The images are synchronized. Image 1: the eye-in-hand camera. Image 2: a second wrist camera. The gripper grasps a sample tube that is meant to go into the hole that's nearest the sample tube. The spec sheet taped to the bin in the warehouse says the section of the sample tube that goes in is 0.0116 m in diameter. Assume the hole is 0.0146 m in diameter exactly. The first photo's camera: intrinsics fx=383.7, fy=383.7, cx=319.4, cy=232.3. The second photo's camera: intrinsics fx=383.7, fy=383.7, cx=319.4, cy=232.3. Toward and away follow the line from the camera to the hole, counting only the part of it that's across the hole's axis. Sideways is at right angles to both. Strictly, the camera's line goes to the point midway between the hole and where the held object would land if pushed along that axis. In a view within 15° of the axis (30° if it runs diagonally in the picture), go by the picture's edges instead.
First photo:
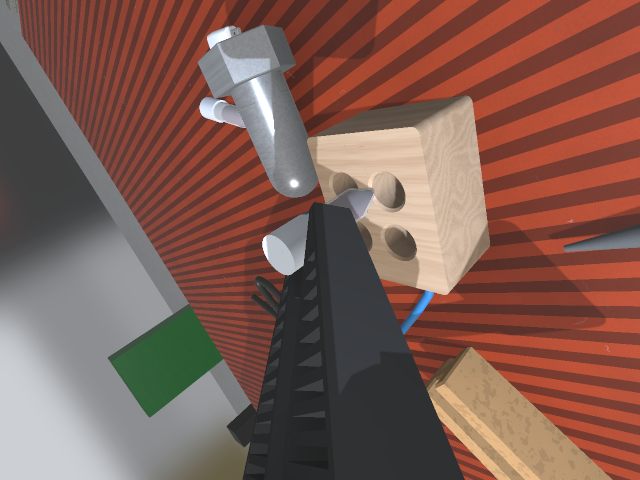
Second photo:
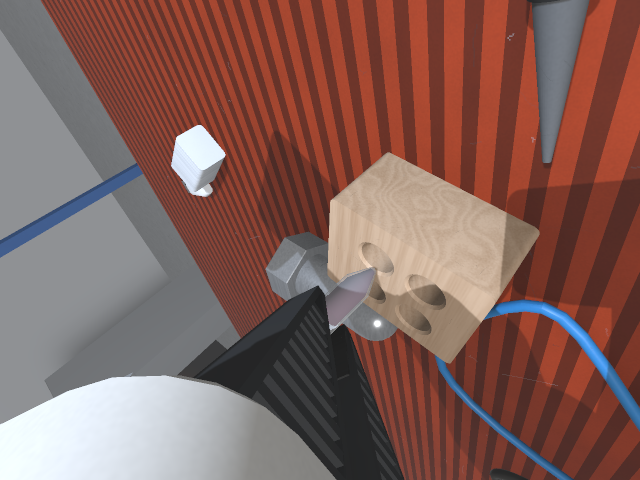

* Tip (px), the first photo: [371, 192]
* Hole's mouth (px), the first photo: [386, 192]
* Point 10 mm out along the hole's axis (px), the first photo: [369, 203]
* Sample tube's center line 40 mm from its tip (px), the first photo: [299, 240]
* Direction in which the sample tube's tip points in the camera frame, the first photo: [0.66, -0.45, 0.60]
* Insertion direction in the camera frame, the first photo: [0.68, -0.47, 0.55]
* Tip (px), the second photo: [373, 270]
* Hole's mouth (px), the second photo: [375, 259]
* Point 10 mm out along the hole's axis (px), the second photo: [359, 276]
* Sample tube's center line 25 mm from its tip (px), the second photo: [331, 310]
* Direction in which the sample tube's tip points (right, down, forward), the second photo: [0.68, -0.54, 0.51]
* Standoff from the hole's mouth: 0.2 mm
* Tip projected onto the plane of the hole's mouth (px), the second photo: [373, 269]
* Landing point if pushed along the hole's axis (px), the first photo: [372, 191]

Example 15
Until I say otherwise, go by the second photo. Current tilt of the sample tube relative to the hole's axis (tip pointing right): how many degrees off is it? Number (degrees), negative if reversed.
3

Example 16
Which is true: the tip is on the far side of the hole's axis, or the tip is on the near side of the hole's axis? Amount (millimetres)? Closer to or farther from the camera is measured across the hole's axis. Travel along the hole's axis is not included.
Far side, 6.3 mm

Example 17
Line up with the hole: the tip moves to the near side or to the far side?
Near side

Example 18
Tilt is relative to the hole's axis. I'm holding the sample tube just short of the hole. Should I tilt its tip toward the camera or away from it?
Toward the camera.

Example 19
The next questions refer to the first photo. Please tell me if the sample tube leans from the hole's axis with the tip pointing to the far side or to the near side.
Far side

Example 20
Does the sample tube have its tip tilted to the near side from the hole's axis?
No
